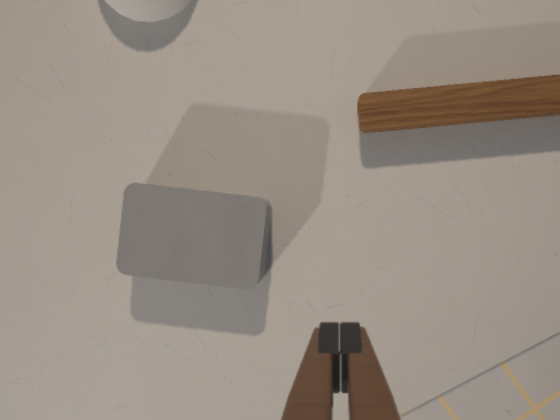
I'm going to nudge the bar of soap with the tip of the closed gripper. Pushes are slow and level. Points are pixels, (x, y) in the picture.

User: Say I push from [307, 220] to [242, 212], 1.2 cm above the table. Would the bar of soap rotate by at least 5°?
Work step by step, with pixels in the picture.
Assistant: In the picture, it goes mostly left.
The center of mass is at [196, 234].
The push's line passes above the center of mass.
Pushing left, above the center of mass, turns it counterclockwise.
Answer: Yes.
